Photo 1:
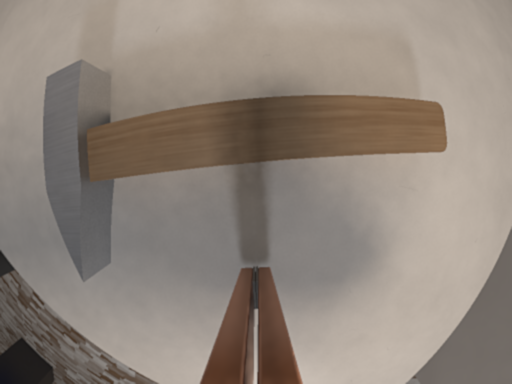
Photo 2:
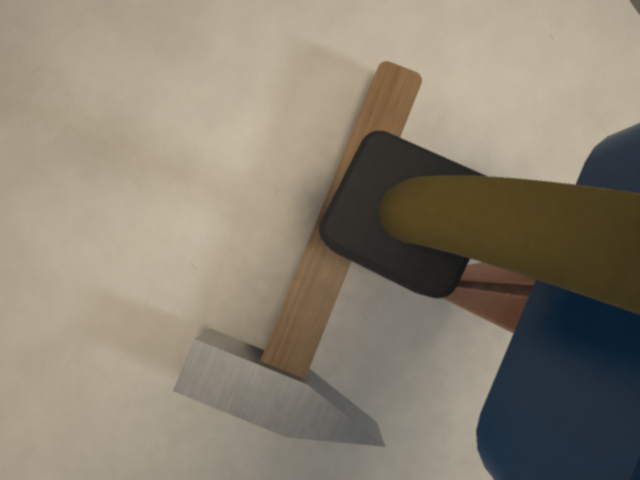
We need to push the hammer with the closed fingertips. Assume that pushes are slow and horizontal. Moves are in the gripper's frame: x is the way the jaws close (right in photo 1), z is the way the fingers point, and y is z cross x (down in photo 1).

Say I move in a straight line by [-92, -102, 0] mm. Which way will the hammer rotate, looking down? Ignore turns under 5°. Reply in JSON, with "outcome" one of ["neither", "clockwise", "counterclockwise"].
{"outcome": "counterclockwise"}

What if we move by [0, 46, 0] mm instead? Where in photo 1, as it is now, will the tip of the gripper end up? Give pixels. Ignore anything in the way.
[260, 345]

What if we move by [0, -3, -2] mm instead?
[256, 275]
